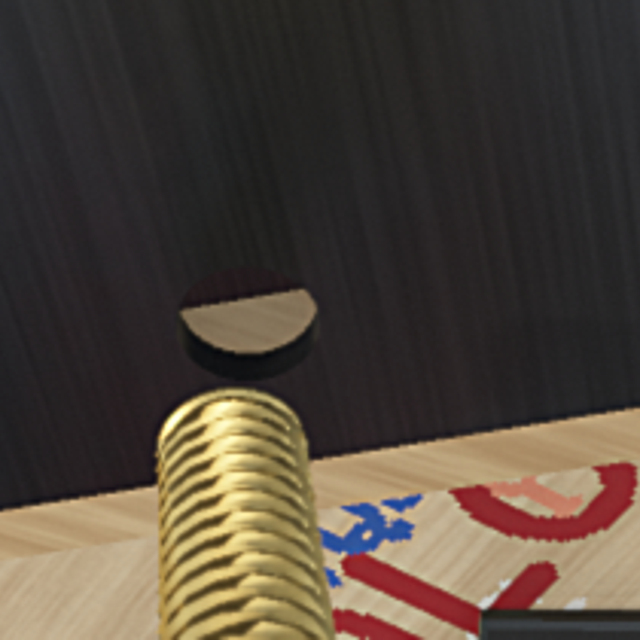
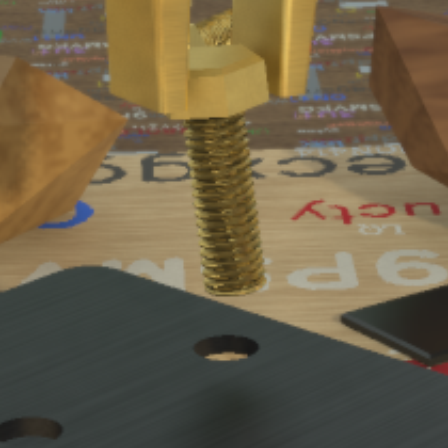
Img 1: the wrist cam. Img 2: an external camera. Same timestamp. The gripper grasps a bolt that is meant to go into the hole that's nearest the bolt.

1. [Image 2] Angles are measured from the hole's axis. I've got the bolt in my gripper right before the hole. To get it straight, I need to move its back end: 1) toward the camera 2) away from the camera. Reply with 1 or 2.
1

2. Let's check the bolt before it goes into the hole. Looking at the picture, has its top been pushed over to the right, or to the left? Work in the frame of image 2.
Left

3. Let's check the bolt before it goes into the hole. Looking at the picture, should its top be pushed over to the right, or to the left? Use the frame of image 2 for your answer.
Right

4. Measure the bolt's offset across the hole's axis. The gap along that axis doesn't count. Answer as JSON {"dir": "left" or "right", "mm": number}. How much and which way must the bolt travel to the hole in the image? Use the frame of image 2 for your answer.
{"dir": "left", "mm": 1.7}

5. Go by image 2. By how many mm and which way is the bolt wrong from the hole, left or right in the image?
1.7 mm right

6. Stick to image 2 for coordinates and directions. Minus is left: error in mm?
1.7 mm
